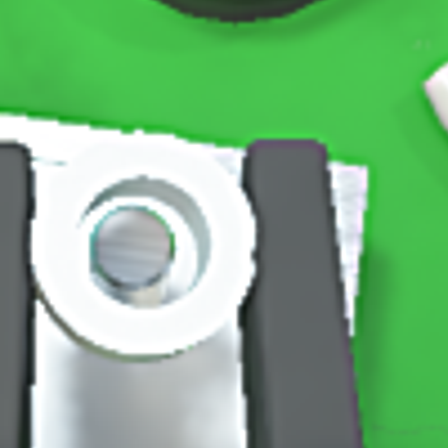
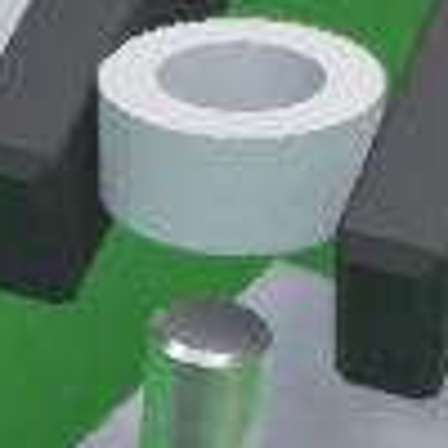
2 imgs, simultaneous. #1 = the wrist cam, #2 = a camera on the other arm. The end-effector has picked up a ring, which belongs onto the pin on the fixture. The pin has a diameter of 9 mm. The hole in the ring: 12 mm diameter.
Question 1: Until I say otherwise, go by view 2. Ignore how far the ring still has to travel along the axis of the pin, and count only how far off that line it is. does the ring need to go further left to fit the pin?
yes

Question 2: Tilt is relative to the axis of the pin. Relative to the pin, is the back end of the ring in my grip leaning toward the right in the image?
No

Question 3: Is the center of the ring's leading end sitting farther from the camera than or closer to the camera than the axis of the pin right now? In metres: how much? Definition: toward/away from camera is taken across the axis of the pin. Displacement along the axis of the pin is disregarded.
farther, 0.0028 m

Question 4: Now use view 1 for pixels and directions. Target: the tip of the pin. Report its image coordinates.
[132, 245]

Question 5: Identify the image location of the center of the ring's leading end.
[134, 258]

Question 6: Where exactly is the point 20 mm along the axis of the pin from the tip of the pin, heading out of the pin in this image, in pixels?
[136, 206]

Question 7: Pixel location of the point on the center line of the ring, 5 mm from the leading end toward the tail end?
[139, 249]

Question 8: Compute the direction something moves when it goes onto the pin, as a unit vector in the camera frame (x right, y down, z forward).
[0.00, 0.22, 0.98]

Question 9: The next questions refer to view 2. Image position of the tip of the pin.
[212, 324]

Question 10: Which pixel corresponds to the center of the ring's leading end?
[238, 192]

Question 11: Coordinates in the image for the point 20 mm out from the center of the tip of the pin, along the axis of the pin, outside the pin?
[239, 76]

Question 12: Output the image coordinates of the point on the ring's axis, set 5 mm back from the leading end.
[239, 128]

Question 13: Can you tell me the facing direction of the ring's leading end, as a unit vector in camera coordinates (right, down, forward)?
[0.01, 0.87, 0.49]

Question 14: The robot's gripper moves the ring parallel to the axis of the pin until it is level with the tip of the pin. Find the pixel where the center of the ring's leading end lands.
[225, 306]

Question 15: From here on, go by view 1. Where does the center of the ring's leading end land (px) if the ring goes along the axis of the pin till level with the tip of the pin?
[132, 273]

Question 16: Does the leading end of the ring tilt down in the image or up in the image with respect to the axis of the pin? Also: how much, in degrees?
0°
